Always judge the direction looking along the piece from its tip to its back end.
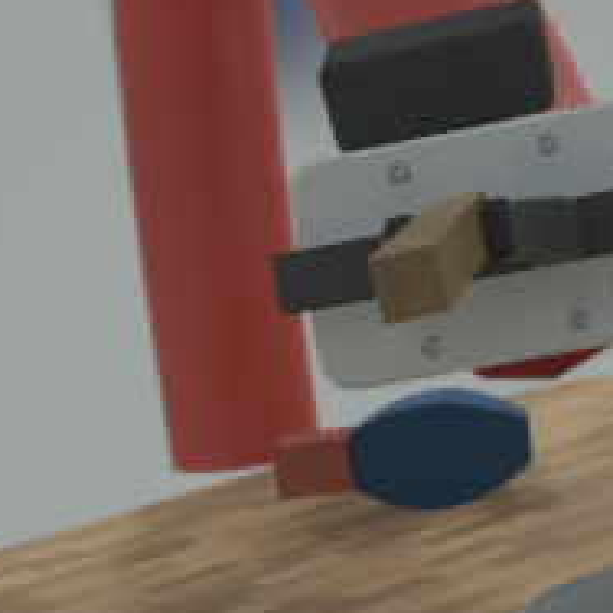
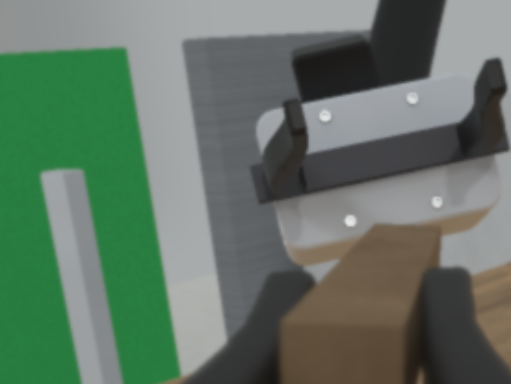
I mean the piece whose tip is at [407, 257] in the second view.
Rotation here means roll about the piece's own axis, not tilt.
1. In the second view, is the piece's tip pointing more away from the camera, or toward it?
away
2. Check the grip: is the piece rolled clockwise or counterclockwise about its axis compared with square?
counterclockwise
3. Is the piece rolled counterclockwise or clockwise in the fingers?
counterclockwise
